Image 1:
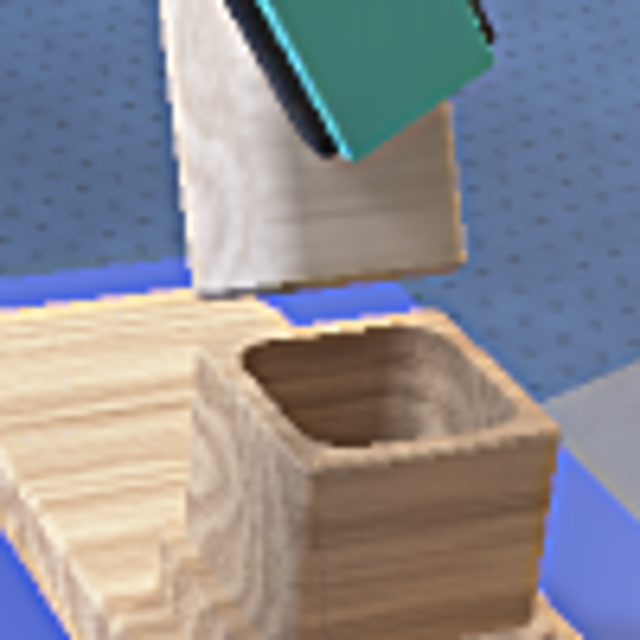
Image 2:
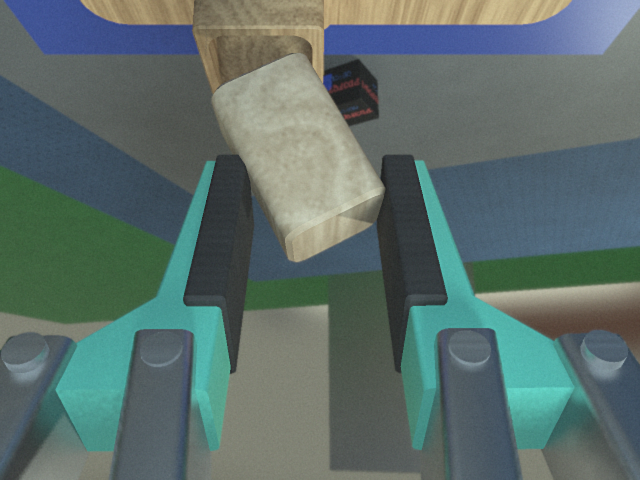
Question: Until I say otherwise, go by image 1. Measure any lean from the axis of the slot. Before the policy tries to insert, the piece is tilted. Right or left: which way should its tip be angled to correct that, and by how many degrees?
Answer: Left, 12 degrees
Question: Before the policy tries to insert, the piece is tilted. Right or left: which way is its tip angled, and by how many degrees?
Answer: Right, 12 degrees
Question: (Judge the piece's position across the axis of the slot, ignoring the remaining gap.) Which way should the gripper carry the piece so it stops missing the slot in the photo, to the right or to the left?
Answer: It should carry it to the right.
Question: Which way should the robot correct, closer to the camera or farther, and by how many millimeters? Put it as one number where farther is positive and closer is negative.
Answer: +2.1 mm
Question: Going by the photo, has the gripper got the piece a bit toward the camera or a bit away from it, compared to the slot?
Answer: A bit toward the camera, 2.1 mm.
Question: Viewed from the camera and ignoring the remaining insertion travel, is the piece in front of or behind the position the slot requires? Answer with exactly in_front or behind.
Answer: in_front
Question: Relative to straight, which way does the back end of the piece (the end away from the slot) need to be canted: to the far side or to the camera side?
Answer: Camera side
